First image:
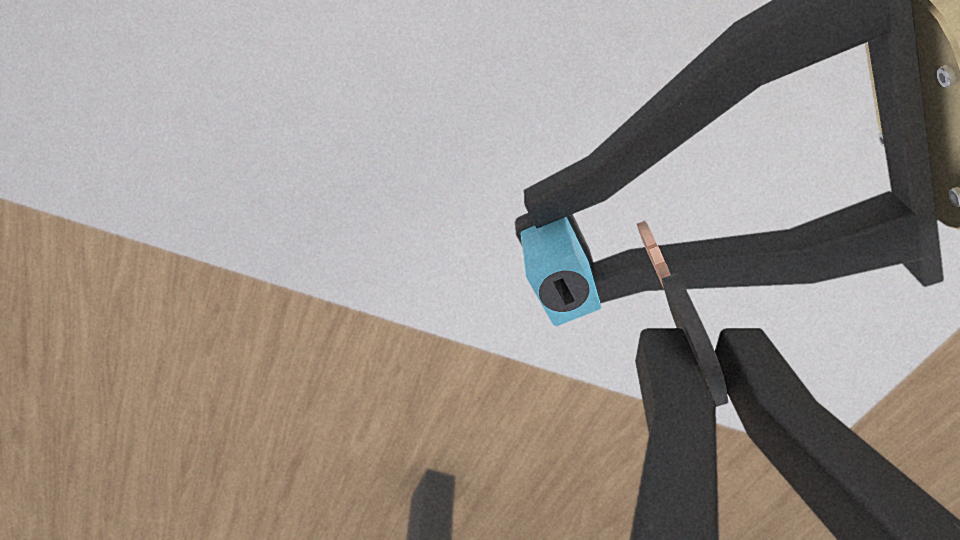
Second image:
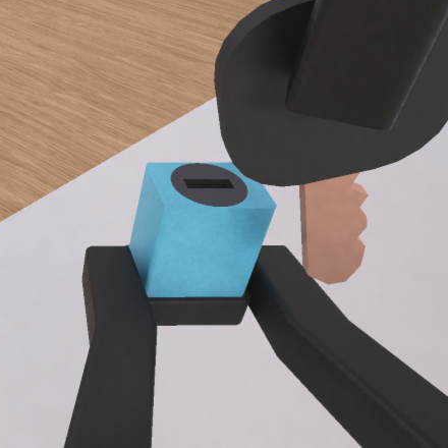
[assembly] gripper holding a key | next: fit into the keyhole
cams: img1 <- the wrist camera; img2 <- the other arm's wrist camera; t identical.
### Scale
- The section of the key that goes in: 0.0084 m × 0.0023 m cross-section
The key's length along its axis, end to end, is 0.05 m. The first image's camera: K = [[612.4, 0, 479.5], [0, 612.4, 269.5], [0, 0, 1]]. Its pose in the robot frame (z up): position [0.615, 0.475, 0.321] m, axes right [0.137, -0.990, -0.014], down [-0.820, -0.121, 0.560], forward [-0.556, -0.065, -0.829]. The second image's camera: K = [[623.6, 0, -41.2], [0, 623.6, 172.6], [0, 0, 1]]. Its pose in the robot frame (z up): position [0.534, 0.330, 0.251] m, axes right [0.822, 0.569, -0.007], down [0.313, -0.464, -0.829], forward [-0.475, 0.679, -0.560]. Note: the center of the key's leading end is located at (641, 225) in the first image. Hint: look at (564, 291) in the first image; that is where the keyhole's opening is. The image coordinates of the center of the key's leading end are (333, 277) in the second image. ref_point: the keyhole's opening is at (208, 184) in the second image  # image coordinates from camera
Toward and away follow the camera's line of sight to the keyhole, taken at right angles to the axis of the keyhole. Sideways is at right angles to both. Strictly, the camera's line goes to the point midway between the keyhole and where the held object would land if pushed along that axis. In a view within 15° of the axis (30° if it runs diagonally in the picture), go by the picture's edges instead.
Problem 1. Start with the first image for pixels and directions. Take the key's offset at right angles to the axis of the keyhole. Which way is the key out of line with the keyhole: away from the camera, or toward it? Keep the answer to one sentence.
It is out of line toward the camera.
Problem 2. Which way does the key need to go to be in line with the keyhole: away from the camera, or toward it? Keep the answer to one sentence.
It needs to go away from the camera.
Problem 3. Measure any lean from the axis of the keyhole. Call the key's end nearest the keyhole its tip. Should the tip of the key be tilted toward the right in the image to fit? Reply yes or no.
yes
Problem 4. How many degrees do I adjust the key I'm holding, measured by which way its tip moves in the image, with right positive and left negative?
3°
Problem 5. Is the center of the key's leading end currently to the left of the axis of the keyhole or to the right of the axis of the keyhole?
Right
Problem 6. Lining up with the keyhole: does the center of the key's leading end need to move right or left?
Left
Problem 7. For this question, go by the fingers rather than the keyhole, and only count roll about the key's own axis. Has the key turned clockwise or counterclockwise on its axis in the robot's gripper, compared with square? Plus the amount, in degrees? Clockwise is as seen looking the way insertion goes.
Counterclockwise, 22°
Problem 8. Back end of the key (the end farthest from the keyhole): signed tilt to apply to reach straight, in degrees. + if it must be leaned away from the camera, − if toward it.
-19°
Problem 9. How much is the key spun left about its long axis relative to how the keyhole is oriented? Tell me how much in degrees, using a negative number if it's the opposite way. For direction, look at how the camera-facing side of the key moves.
-3
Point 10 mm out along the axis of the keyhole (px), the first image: (568, 313)
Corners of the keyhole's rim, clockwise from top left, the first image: (552, 281), (562, 277), (575, 301), (565, 305)
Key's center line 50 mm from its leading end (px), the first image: (718, 393)
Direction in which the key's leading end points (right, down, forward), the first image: [-0.16, -0.76, 0.63]
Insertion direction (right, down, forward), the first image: [0.00, -0.55, 0.84]
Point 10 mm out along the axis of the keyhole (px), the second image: (220, 140)
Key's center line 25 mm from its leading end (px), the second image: (333, 156)
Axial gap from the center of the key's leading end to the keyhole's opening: 0.9 mm
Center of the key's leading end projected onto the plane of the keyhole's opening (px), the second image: (332, 281)
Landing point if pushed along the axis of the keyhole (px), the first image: (640, 223)
